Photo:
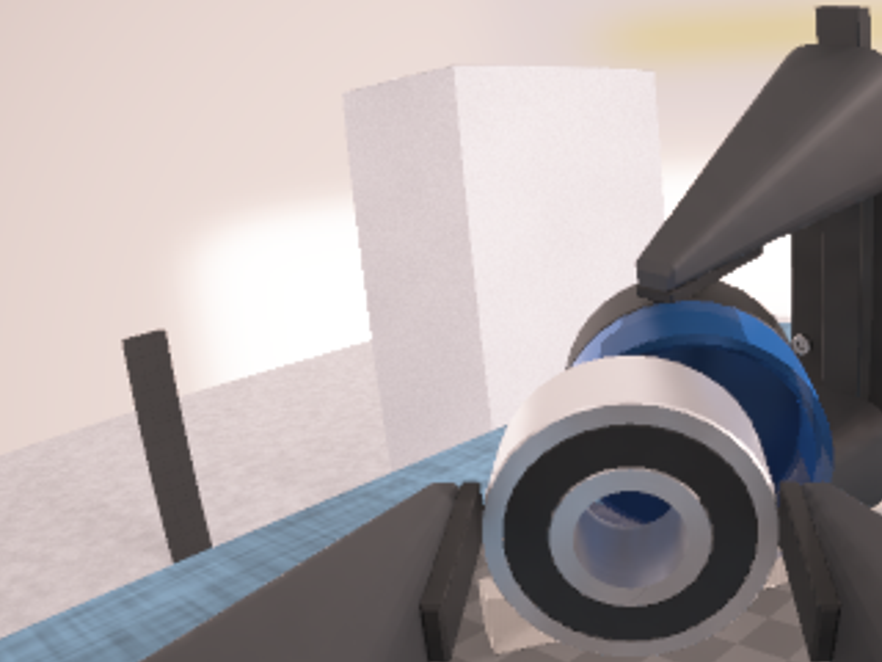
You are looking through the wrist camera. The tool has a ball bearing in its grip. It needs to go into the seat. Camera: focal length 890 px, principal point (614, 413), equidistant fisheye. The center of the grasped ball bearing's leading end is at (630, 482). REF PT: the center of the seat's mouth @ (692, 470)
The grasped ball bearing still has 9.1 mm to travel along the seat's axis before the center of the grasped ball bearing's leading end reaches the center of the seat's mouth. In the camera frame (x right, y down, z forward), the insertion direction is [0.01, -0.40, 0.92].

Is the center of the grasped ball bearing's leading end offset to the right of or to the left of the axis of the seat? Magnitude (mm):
9 mm left

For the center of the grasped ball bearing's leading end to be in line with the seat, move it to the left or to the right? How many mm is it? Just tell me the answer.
9 mm right

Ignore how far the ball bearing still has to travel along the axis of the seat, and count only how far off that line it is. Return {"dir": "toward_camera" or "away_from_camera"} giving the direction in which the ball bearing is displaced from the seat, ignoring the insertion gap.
{"dir": "toward_camera"}

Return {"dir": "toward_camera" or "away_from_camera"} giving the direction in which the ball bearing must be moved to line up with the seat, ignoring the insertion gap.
{"dir": "away_from_camera"}

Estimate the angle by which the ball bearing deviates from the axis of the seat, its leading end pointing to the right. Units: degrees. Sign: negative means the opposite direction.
0.0

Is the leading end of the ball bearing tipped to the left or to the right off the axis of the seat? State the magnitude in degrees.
0.0°

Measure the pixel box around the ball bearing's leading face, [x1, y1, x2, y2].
[496, 356, 763, 592]

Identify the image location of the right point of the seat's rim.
(817, 460)

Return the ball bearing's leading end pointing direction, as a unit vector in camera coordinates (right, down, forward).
[0.01, -0.40, 0.92]

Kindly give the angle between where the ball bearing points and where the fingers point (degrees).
0.2

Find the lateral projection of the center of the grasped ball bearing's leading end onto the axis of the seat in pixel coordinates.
(697, 501)

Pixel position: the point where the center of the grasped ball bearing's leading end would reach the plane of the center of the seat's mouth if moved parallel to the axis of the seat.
(630, 452)
